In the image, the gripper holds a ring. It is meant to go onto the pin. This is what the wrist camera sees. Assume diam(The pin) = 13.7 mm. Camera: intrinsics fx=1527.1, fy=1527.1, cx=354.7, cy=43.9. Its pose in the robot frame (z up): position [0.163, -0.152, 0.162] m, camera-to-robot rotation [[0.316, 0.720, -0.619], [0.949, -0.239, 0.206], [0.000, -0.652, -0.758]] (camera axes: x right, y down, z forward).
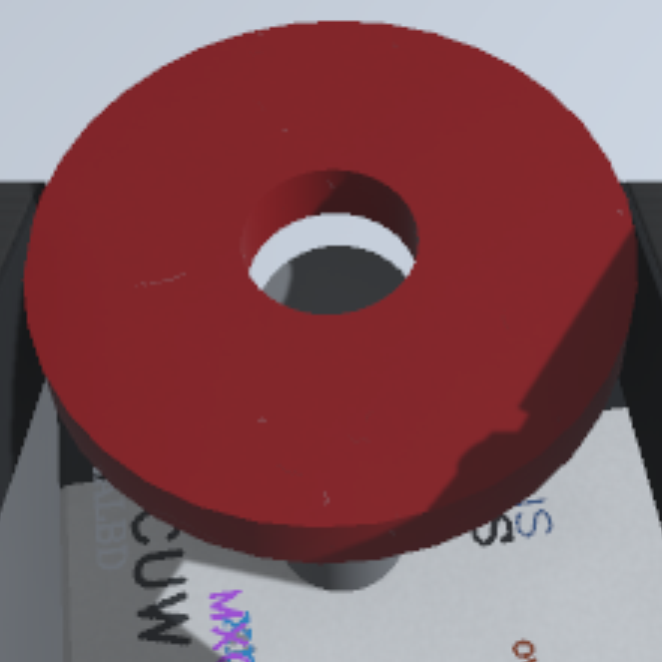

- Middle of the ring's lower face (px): (332, 282)
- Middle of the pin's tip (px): (338, 314)
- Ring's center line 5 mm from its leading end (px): (330, 246)
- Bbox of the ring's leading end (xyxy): [40, 66, 626, 564]
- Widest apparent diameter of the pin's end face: 164 px
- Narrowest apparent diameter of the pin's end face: 142 px
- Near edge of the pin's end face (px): (339, 388)
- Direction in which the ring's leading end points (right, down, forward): [0.03, 0.68, 0.73]
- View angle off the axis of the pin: 31°
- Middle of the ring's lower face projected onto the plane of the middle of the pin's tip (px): (333, 304)
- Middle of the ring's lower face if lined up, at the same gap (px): (338, 293)
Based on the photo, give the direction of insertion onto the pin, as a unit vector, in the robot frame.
[0.00, 0.00, -1.00]
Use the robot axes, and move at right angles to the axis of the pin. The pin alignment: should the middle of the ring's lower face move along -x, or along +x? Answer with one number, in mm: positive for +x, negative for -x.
1.1
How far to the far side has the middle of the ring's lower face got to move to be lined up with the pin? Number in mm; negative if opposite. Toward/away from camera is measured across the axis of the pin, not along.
-1.0
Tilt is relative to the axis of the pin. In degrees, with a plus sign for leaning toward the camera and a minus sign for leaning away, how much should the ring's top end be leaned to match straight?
+3°
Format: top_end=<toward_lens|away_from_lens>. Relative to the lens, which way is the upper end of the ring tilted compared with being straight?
top_end=away_from_lens
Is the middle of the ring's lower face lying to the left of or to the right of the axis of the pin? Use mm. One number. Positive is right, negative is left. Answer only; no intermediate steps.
-0.4
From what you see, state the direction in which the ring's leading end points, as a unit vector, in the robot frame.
[0.05, 0.01, -1.00]
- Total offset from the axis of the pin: 1.1 mm
